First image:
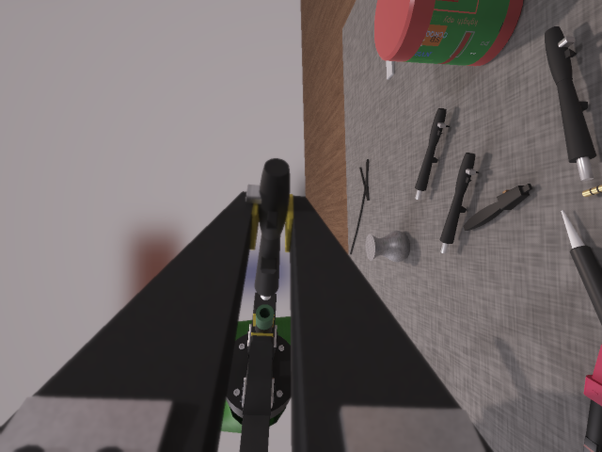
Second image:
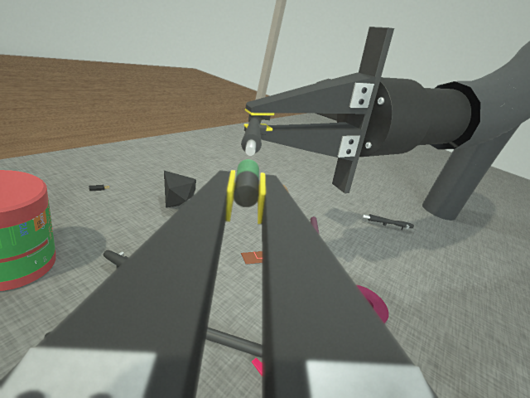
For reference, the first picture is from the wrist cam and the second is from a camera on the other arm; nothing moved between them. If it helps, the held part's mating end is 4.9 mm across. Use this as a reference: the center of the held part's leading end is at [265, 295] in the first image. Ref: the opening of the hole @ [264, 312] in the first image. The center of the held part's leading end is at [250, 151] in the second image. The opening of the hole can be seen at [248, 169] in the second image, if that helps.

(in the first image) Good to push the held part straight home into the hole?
Yes. It's lined up and straight, so guide it straight in.
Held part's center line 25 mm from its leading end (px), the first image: [267, 270]
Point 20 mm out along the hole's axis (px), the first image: [266, 296]
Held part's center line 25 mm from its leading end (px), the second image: [252, 136]
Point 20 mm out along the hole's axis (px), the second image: [249, 152]
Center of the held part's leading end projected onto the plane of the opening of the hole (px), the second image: [248, 169]
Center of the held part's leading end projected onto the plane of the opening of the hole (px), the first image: [264, 313]

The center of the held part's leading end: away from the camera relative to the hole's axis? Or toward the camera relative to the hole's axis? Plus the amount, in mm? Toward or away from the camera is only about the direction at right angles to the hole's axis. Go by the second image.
Toward, 0.2 mm
